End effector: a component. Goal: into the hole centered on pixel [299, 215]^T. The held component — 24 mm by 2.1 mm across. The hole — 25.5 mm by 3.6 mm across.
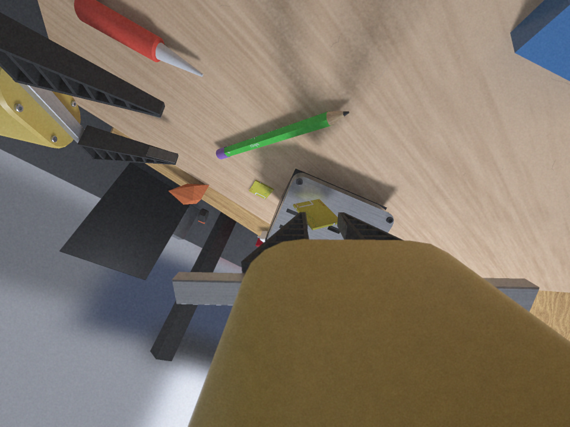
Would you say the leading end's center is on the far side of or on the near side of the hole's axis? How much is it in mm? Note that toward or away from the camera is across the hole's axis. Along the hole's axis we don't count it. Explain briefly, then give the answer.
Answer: Leading end at [306, 202], hole at [299, 215]
Gap along the axis ≈ 15.6 mm
Pushed straight in, it lands at [305, 197]
Its miss has a component of 16.9 px to the near side
Scale that way ≈ 1.07 px/mm
Offset = 16.9 / 1.07 = 15.8 mm
=> near side, 15.8 mm

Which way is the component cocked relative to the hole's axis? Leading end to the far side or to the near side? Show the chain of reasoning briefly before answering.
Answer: Leading end at [306, 202]
30 mm back along its center line: [325, 224]
If it were straight, that would be at [308, 213]
The difference has a component of 14.2 px to the far side
At about 1.34 px/mm, that's 14.2 / 1.34 = 10.6 mm
Its rear end leans asin(10.6 / 30) = 21° that way, so its leading end points to the near side
=> near side

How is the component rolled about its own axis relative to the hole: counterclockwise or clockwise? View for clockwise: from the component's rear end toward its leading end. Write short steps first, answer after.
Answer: Across its leading end, its midline runs from [293, 204] to [319, 199]
Matched to the hole, that would run from [294, 199] to [317, 204]
So it's rolled about 23° counterclockwise
=> counterclockwise

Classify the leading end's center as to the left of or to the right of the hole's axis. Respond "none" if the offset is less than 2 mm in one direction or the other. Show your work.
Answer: Leading end at [306, 202], hole at [299, 215]
Gap along the axis ≈ 15.6 mm
Pushed straight in, it lands at [305, 197]
Its miss has a component of 7.8 px right
Scale that way ≈ 1.12 px/mm
Offset = 7.8 / 1.12 = 7.0 mm
=> right

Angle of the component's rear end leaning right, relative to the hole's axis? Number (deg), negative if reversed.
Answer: 23

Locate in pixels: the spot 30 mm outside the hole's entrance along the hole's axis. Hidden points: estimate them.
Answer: [300, 227]

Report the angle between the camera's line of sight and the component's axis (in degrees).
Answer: 44°

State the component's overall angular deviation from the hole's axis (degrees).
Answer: 32°
